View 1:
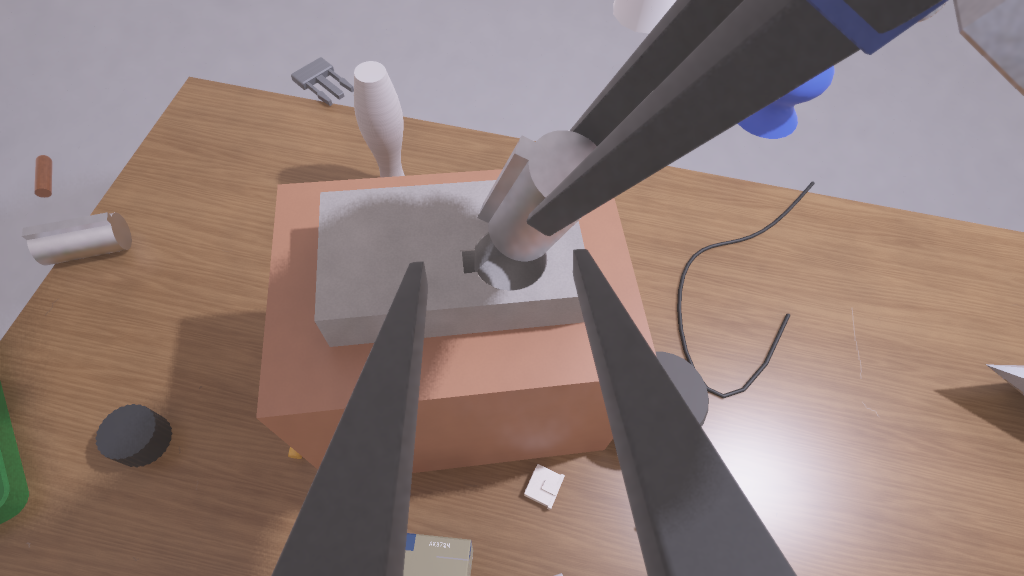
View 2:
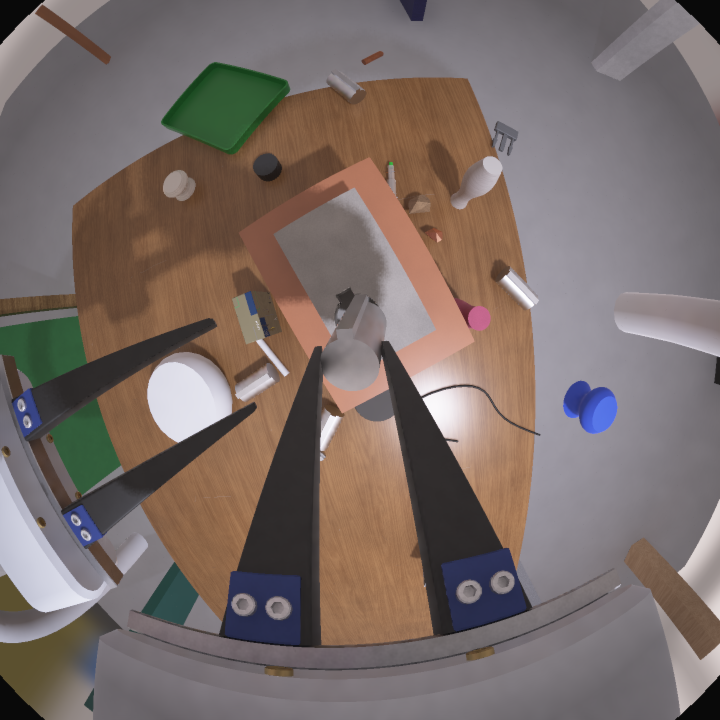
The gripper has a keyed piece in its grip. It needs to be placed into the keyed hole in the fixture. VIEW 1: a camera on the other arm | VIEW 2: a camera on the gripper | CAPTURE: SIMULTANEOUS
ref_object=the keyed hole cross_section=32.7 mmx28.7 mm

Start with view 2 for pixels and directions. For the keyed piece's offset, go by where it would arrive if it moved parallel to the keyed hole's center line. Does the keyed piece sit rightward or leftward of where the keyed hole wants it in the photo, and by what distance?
Rightward, 4.1 mm
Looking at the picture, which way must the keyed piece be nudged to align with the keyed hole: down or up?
Up
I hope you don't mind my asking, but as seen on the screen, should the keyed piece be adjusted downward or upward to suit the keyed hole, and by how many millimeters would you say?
Upward, 2.3 mm
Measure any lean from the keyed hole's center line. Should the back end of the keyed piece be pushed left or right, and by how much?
Right, 7°
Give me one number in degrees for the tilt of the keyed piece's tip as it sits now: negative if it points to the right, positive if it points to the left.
-7°
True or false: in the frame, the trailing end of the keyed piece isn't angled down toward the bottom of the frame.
False
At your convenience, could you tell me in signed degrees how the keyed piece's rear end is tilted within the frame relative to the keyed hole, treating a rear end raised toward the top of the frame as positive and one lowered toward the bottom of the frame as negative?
-18°
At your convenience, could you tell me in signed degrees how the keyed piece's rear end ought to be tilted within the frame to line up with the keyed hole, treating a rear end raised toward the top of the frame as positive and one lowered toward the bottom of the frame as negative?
+18°
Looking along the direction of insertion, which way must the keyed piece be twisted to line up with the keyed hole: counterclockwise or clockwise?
counterclockwise
